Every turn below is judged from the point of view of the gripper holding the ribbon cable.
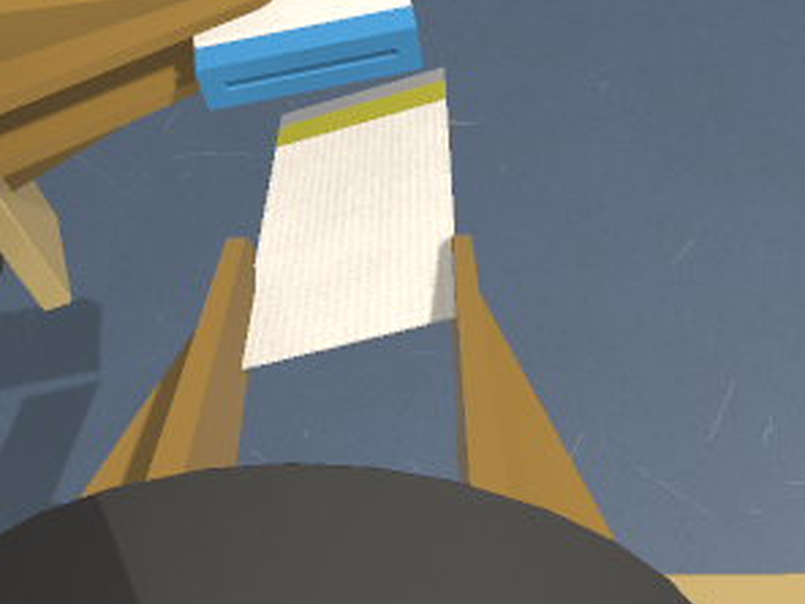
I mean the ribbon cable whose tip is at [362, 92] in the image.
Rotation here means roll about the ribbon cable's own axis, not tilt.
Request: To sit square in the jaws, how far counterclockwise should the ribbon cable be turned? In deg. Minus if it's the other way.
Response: -17
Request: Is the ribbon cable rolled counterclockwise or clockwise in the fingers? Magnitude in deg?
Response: Counterclockwise, 17 degrees
